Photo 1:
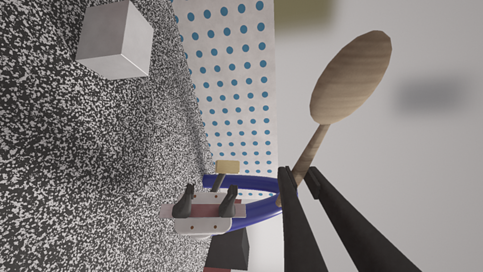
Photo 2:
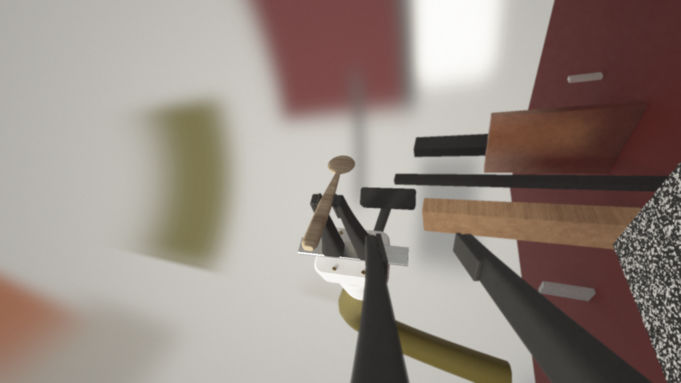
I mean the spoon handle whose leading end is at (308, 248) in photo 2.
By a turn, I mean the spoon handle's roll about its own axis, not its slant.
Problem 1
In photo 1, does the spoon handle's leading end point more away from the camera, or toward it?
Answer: away
